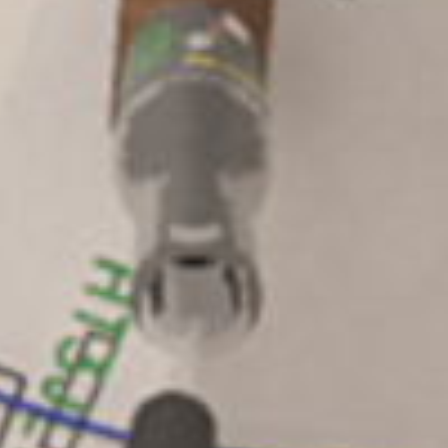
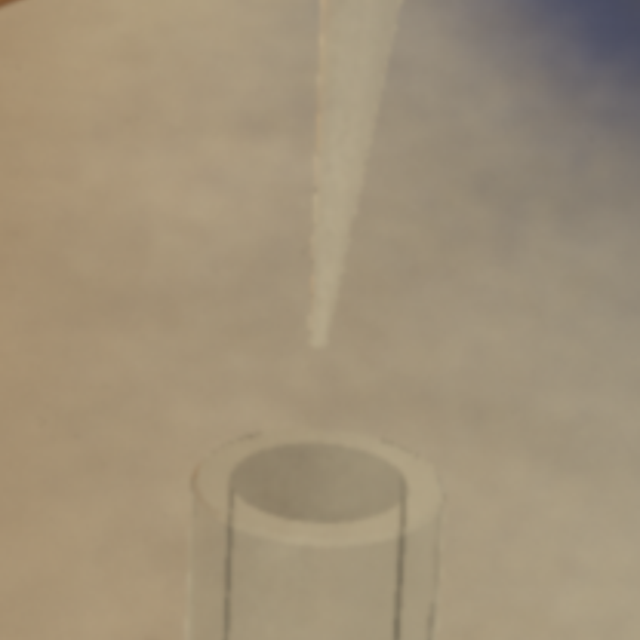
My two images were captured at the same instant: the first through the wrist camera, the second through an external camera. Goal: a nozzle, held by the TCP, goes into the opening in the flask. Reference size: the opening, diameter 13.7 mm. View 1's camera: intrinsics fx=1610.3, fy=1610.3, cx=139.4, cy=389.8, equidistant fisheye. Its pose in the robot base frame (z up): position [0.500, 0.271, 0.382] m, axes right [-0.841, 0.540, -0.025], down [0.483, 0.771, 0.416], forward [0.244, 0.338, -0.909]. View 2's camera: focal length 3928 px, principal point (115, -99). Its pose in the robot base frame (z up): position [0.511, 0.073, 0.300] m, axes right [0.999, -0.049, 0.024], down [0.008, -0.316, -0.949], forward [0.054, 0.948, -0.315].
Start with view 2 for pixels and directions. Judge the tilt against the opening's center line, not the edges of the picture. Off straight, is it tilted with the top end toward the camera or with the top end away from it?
Top toward
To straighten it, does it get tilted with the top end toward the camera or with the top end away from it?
Top away
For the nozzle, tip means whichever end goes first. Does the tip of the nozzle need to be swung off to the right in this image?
Yes.
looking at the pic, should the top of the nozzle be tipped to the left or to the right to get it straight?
left
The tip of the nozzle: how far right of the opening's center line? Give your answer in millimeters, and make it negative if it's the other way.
-0.5
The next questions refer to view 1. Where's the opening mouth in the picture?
(195, 299)
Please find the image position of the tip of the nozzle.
(195, 322)
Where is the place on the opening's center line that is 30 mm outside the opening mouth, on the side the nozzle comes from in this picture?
(197, 384)
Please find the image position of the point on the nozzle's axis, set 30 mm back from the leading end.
(177, 415)
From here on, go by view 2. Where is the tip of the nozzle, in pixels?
(317, 343)
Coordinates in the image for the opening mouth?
(318, 482)
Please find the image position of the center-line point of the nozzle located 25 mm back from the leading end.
(355, 41)
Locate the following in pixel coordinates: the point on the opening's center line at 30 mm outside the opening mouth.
(334, 120)
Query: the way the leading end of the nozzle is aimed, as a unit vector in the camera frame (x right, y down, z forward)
[-0.09, 0.93, 0.35]
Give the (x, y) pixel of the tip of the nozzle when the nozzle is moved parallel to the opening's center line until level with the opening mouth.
(311, 489)
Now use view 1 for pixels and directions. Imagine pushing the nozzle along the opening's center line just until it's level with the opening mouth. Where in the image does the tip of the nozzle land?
(195, 290)
